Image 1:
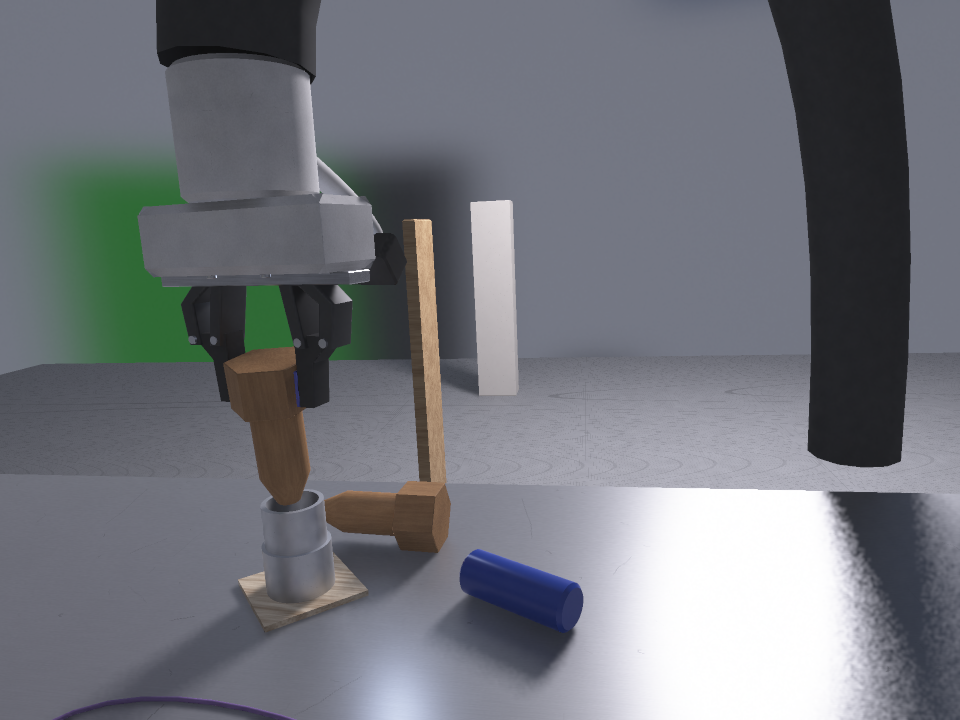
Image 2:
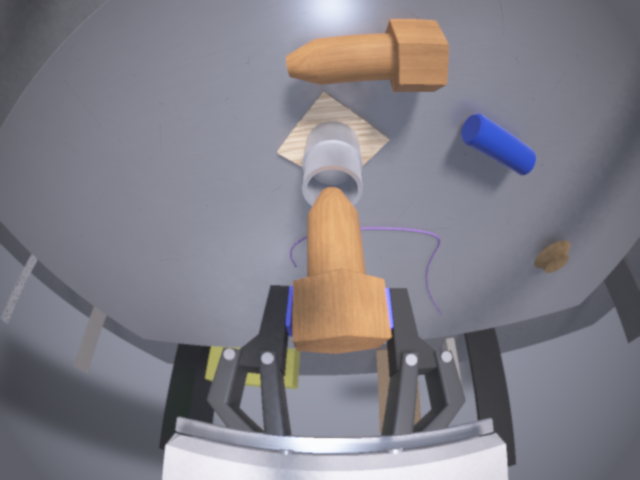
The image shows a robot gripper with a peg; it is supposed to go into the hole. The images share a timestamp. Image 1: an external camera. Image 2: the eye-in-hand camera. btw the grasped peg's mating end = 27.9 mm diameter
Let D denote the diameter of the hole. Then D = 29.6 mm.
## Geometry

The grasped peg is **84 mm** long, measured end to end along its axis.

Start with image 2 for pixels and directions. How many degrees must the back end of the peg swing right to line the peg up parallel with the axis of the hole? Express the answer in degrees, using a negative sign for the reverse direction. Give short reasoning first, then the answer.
Tip at [331, 195]
50 mm back along its center line: [336, 274]
If it were straight, that would be at [330, 267]
The difference has a component of 5.9 px right
At about 2.16 px/mm, that's 5.9 / 2.16 = 2.7 mm
Its back end leans asin(2.7 / 50) = 3° that way, so its tip points left
Answer: -3

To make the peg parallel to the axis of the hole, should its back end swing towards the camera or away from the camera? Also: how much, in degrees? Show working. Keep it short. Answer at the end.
Tip at [331, 195]
50 mm back along its center line: [336, 274]
If it were straight, that would be at [330, 267]
The difference has a component of 7.8 px away from the camera
At about 1.19 px/mm, that's 7.8 / 1.19 = 6.6 mm
Its back end leans asin(6.6 / 50) = 8° that way, so its tip points towards the camera
Answer: towards, 8°

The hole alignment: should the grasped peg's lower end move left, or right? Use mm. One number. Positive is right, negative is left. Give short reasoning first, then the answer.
Tip at [331, 195], hole at [332, 190]
Gap along the axis ≈ 2.1 mm
Pushed straight in, it lands at [331, 192]
Its miss has a component of 1.0 px left
Scale that way ≈ 1.73 px/mm
Offset = 1.0 / 1.73 = 0.6 mm
Answer: 0.6
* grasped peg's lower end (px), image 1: [289, 498]
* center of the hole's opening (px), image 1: [292, 501]
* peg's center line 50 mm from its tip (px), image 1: [276, 418]
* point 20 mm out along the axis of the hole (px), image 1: [288, 467]
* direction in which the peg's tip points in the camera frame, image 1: [0.04, 0.94, 0.34]
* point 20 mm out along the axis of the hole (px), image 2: [332, 214]
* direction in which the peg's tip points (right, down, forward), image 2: [-0.03, -0.84, 0.54]
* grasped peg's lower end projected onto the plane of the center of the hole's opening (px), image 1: [289, 502]
